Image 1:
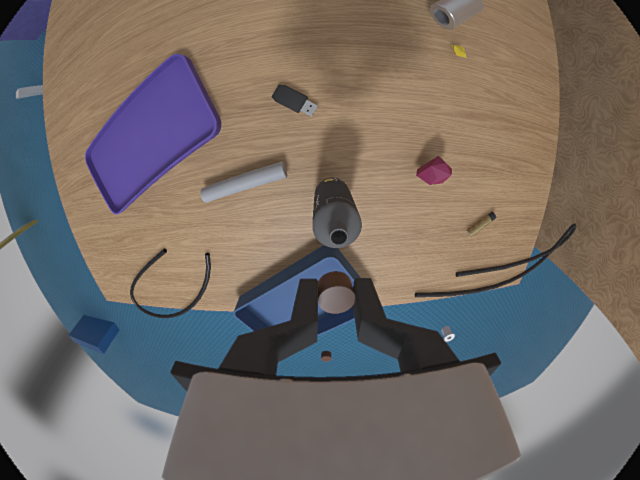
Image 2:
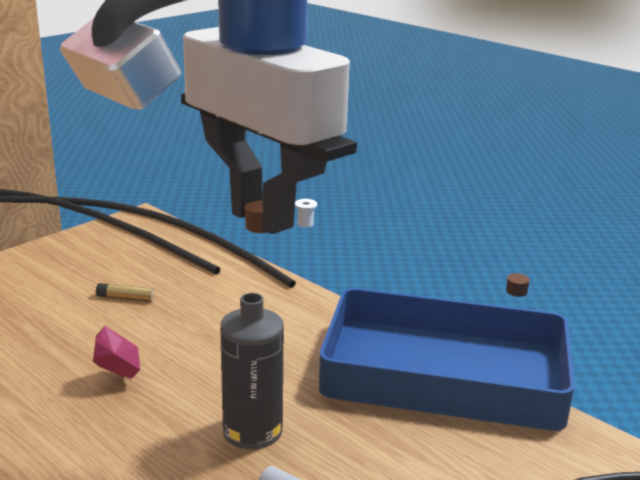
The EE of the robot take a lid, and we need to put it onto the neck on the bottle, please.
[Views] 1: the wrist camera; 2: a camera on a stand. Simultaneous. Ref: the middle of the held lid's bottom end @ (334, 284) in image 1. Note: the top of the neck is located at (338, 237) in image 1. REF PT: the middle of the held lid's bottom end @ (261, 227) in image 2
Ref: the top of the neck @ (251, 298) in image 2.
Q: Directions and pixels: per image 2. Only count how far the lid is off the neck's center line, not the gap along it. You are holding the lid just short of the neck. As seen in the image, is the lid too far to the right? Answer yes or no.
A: Yes
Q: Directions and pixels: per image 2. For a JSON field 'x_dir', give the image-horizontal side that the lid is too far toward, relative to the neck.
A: right
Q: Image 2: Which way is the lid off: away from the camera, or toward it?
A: toward
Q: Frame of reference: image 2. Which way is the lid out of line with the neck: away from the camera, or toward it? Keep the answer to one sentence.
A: It is out of line toward the camera.
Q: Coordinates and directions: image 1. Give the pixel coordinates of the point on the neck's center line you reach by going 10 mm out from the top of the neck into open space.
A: (340, 245)
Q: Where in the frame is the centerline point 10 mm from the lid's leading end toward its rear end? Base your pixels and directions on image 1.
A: (336, 297)
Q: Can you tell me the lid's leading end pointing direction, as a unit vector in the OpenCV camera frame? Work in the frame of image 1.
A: [-0.05, -0.47, 0.88]
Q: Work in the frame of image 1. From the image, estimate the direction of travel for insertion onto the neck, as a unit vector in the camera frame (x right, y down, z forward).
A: [0.00, -0.48, 0.88]
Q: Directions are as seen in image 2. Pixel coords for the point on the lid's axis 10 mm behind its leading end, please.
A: (260, 209)
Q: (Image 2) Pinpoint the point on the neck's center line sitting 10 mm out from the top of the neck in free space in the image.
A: (251, 282)
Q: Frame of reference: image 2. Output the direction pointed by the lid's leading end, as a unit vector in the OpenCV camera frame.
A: [0.01, 0.91, 0.41]
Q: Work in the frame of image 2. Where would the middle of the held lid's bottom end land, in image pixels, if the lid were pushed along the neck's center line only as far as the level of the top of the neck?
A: (261, 300)
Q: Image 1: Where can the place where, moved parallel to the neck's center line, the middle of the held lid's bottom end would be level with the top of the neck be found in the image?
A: (330, 241)
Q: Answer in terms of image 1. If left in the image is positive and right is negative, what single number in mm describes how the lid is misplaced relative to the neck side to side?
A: +5.6 mm
